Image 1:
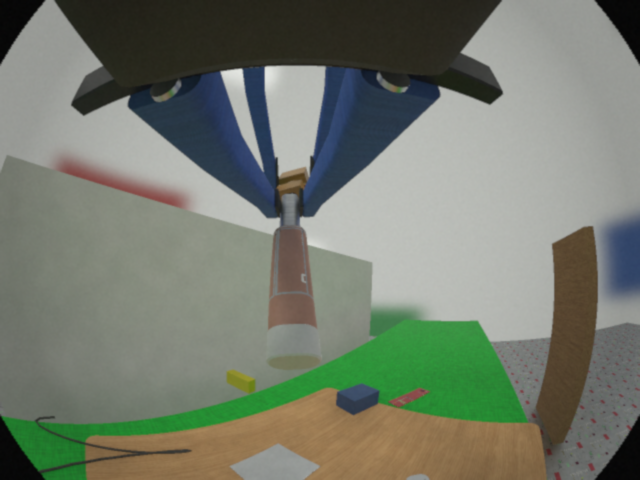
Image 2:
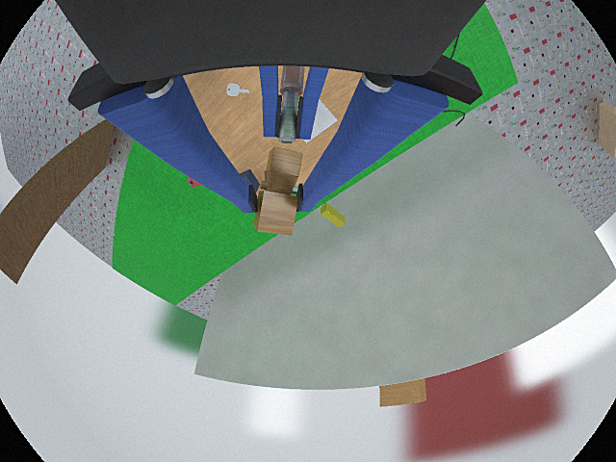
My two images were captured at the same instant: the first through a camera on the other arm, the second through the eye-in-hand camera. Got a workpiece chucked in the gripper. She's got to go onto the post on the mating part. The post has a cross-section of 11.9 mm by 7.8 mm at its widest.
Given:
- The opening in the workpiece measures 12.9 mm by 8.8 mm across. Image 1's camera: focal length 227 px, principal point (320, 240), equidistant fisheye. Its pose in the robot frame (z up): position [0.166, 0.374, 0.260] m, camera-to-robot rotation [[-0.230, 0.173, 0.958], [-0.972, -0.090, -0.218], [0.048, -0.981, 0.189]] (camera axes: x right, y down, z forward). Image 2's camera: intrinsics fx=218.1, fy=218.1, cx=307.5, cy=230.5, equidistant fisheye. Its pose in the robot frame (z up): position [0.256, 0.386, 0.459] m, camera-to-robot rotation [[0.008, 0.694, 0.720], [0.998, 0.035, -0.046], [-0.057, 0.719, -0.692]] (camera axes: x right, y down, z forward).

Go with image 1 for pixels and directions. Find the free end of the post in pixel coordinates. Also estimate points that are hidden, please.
(289, 197)
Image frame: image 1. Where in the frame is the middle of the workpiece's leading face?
(289, 198)
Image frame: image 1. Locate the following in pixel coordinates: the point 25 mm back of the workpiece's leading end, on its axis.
(293, 189)
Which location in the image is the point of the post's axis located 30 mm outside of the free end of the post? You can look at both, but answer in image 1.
(290, 181)
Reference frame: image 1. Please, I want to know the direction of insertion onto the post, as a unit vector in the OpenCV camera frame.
[0.11, 0.61, -0.78]
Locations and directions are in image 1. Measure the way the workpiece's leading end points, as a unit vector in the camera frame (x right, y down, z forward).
[0.00, 0.49, -0.87]
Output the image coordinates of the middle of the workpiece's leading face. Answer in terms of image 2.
(285, 152)
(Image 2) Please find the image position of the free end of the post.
(286, 142)
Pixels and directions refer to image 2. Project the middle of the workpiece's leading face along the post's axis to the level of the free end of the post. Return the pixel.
(286, 144)
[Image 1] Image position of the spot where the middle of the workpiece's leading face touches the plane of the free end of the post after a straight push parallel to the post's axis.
(289, 202)
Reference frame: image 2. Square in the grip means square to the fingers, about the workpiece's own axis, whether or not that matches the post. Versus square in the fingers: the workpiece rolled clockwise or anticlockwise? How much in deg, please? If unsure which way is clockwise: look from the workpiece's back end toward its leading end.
Clockwise, 14.5°
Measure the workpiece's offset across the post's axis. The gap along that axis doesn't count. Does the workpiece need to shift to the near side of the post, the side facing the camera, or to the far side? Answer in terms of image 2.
near
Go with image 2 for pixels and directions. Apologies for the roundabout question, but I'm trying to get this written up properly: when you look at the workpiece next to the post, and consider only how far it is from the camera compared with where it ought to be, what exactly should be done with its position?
Move it closer to the camera
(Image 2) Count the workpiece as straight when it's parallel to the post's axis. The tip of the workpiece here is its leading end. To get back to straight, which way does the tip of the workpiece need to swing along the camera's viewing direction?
Away from the camera
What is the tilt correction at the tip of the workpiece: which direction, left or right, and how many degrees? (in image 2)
Left, 6.5°
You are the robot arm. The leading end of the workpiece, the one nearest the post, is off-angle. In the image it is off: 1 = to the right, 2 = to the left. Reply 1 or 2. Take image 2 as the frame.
1
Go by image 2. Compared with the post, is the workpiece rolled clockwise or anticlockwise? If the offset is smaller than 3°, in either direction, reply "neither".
Clockwise
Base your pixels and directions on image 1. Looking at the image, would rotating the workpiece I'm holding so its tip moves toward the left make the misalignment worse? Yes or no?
Yes
